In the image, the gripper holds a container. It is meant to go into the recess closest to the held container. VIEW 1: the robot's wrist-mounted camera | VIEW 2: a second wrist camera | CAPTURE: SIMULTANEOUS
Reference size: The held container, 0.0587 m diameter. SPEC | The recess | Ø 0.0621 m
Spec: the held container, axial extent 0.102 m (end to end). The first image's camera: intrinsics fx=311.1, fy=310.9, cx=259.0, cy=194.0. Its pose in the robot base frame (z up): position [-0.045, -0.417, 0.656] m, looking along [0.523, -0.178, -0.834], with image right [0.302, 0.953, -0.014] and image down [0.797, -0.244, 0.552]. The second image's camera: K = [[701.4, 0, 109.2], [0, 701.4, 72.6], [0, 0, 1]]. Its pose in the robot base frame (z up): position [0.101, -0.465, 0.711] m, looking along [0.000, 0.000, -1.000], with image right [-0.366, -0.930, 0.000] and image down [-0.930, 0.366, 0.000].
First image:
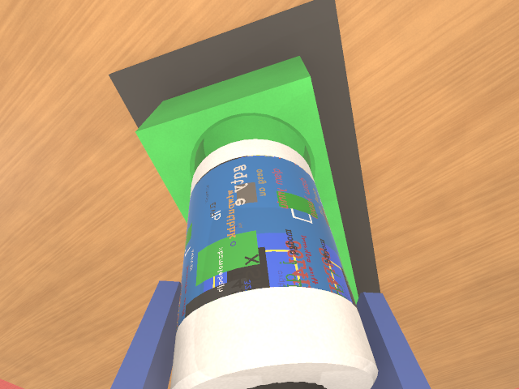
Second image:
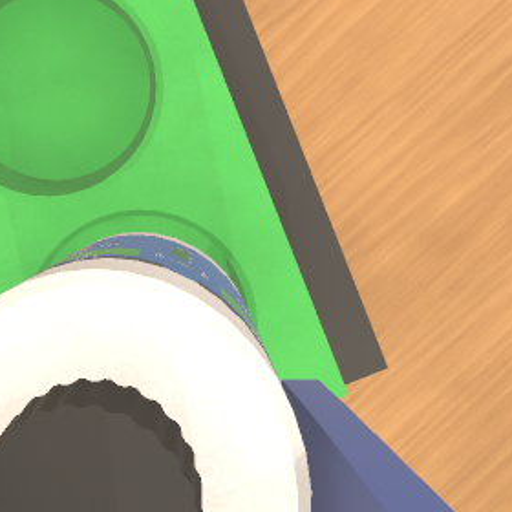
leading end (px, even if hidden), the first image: [252, 187]
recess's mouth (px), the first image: [252, 173]
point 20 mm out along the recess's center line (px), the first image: [251, 194]
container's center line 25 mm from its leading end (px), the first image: [256, 226]
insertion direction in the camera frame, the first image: [0.01, -0.55, 0.83]
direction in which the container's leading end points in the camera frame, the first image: [-0.09, -0.68, 0.73]
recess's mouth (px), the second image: [140, 326]
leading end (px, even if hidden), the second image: [141, 345]
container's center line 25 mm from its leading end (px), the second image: [133, 370]
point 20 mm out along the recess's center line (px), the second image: [144, 355]
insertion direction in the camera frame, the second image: [0.00, 0.00, 1.00]
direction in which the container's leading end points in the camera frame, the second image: [0.12, 0.16, 0.98]
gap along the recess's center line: 1.37 cm
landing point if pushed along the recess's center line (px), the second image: [139, 326]
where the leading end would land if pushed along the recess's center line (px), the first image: [253, 173]
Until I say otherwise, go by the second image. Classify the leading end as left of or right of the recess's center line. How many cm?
left, 0.05 cm
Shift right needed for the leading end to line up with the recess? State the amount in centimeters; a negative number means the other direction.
0.05
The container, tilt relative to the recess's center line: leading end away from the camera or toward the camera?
away
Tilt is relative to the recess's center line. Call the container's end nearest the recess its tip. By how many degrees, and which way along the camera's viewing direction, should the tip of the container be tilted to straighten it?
10° toward the camera
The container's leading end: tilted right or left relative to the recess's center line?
right
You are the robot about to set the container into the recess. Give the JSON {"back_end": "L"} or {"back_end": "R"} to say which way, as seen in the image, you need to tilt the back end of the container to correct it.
{"back_end": "R"}
